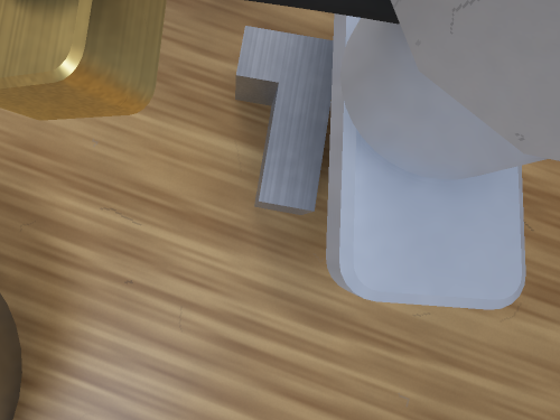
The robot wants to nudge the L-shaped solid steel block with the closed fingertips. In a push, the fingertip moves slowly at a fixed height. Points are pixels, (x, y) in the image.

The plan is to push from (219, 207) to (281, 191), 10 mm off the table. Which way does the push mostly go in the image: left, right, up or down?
right

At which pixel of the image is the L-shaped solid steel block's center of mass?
(287, 116)

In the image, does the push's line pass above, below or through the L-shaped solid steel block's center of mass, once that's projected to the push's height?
Below it

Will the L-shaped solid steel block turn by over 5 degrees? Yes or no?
Yes
